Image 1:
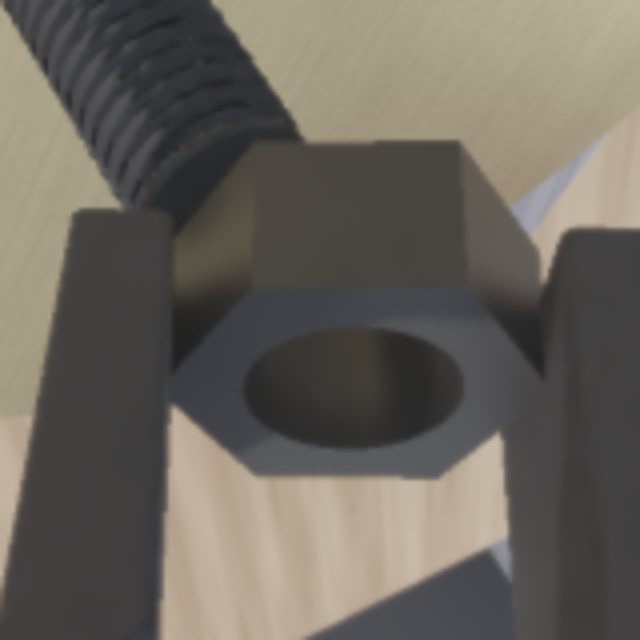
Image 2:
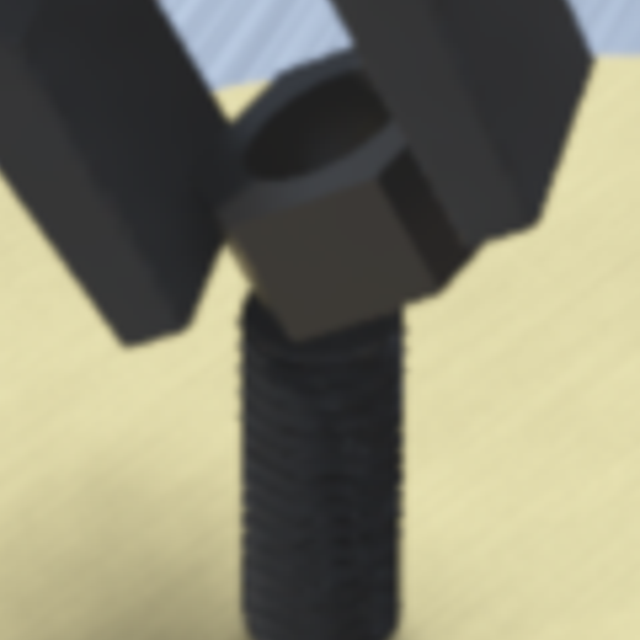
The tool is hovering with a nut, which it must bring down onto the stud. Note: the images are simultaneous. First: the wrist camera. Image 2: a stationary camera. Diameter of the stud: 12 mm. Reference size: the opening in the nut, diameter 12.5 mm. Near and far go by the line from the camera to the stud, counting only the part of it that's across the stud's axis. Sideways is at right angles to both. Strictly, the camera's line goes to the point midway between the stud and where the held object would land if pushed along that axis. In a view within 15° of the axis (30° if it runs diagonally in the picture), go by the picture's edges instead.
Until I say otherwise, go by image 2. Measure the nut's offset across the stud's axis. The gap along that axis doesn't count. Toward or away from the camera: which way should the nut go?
Away from the camera

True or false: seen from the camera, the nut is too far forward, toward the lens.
True

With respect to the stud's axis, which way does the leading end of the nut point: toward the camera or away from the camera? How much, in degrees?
toward, 5°

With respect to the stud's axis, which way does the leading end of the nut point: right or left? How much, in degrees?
right, 27°

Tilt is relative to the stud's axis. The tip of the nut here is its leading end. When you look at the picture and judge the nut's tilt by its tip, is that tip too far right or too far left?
The tip is too far right.
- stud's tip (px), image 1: (228, 198)
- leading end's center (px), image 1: (350, 247)
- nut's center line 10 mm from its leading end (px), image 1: (353, 388)
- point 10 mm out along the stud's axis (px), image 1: (304, 318)
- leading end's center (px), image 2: (392, 240)
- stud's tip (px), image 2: (322, 307)
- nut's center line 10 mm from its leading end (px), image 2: (326, 125)
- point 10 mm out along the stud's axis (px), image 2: (322, 187)
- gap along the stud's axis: 6 mm
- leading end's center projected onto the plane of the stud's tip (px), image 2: (391, 317)
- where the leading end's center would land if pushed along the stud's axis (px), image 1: (300, 173)

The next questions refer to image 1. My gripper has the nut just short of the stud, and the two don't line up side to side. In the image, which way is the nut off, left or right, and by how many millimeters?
Right, 4 mm
